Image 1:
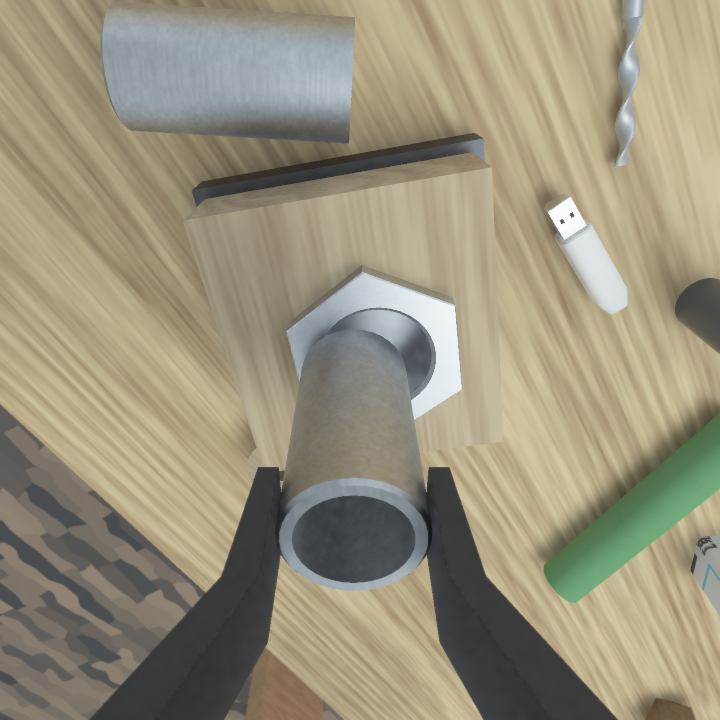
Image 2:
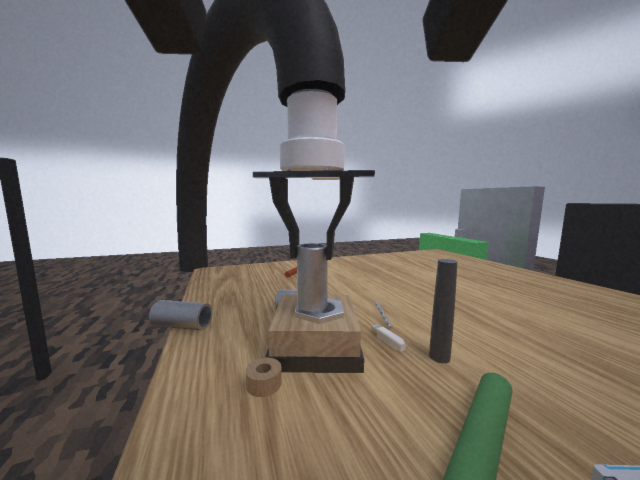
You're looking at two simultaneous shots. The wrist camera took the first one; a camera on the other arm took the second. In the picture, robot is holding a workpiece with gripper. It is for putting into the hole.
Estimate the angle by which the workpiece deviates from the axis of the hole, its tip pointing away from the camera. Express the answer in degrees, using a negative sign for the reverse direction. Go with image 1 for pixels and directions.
0

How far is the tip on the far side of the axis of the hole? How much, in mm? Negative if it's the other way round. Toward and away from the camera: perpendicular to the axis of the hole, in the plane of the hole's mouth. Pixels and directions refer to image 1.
3.6

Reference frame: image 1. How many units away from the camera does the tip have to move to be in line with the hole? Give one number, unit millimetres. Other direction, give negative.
-3.6

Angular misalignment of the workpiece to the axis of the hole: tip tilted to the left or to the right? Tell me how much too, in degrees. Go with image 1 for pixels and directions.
0 deg

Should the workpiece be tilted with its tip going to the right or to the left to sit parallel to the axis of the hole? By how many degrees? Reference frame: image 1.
0 deg

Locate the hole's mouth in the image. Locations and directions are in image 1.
(377, 361)

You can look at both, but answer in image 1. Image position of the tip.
(353, 376)

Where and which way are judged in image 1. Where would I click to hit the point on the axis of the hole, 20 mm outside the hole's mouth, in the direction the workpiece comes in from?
(380, 398)

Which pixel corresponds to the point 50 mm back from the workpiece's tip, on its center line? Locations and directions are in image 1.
(353, 493)

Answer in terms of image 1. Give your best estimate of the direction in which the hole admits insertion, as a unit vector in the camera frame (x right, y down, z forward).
[0.00, -0.49, 0.87]

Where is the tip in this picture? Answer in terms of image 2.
(312, 305)

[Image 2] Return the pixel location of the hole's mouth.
(319, 306)

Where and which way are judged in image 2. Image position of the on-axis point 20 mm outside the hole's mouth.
(319, 288)

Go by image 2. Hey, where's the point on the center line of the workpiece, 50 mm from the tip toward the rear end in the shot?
(312, 258)

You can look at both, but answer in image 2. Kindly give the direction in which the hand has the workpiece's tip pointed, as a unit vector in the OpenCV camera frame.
[-0.01, 0.99, 0.15]

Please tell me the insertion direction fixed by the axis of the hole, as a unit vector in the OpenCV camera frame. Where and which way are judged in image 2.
[-0.01, 0.99, 0.15]

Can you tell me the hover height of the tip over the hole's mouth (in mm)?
2.1 mm

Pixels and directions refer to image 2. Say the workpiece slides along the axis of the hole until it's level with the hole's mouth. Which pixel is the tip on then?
(312, 307)

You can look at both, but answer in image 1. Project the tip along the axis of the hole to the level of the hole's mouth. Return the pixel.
(353, 372)

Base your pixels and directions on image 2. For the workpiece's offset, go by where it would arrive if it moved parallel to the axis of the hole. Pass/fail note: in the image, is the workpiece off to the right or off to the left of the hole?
Off to the left
